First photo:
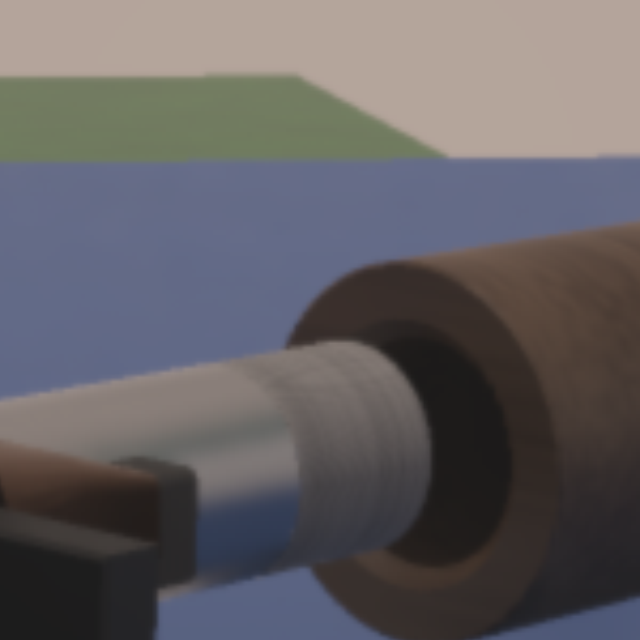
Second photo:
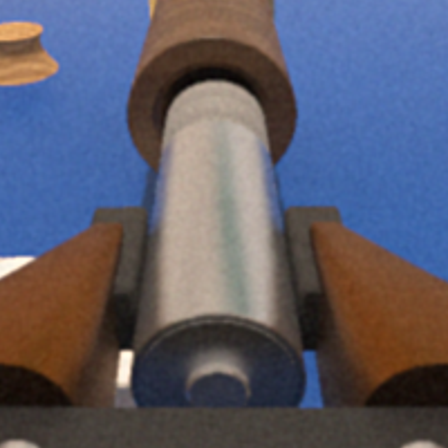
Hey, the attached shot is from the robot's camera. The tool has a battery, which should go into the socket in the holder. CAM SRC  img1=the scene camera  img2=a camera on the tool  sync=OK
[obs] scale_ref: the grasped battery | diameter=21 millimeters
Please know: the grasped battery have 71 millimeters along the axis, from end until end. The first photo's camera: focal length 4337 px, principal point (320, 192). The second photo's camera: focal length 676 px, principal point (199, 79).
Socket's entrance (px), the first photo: (409, 454)
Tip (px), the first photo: (353, 445)
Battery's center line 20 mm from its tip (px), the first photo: (213, 474)
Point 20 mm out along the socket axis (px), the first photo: (273, 483)
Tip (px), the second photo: (215, 126)
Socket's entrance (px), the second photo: (211, 117)
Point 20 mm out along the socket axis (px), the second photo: (211, 159)
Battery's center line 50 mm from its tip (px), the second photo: (216, 276)
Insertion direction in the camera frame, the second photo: [0.02, -0.37, 0.93]
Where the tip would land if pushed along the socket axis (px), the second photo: (215, 108)
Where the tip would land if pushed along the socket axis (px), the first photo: (415, 432)
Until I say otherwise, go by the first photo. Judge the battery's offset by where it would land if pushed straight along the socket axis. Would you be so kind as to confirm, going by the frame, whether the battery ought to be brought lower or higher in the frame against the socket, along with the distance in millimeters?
Lower, 2.0 mm
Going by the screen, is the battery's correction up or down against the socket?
The correction is down on the screen.
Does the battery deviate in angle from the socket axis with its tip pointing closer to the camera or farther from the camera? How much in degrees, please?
0°
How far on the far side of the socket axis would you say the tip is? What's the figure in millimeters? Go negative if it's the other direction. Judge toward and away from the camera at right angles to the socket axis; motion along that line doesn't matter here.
-1.5
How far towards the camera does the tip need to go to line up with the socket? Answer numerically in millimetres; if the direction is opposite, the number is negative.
-1.5
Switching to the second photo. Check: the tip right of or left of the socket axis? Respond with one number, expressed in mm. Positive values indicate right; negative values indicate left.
0.8
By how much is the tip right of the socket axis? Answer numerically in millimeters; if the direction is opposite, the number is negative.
0.8
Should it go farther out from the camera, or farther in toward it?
Farther out from the camera, 2.4 mm.
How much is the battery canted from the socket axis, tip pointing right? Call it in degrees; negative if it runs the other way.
0
